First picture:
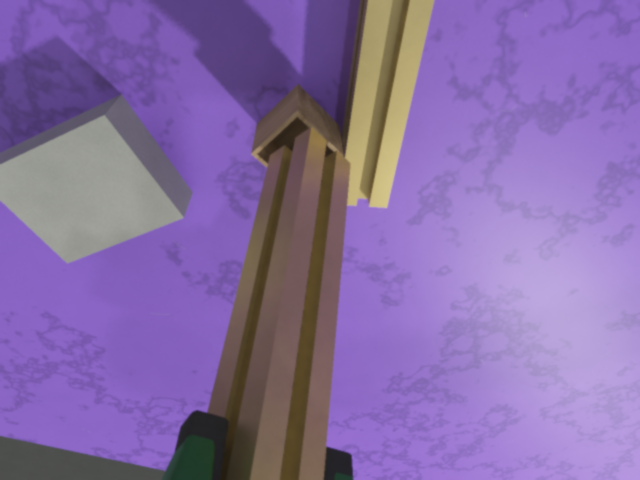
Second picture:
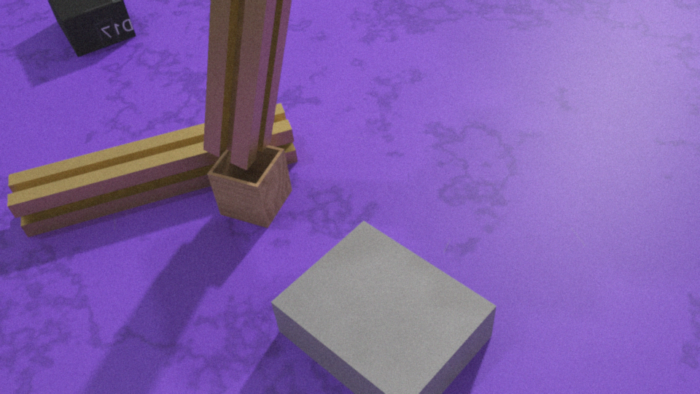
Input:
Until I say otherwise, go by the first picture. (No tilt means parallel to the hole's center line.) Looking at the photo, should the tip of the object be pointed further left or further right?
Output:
It should be pointed further left.
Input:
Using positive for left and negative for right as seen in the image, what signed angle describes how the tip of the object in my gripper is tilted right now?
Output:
-6.8°
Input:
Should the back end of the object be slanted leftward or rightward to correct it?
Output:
It should be slanted rightward.
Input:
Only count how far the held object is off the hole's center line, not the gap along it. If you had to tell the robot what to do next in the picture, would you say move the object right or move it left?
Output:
I'd say move it left.
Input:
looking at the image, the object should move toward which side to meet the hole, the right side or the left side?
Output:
the left side
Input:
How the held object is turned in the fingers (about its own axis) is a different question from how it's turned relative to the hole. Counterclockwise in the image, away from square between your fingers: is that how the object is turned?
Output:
No
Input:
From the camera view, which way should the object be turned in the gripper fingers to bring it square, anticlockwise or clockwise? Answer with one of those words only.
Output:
anticlockwise
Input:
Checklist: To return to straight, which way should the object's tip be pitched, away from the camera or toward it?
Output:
The tip should be pitched 13.9° away from the camera.
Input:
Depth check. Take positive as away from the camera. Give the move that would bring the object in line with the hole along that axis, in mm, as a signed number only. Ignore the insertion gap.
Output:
+1
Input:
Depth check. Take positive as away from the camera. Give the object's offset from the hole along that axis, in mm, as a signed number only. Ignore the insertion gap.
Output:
-1
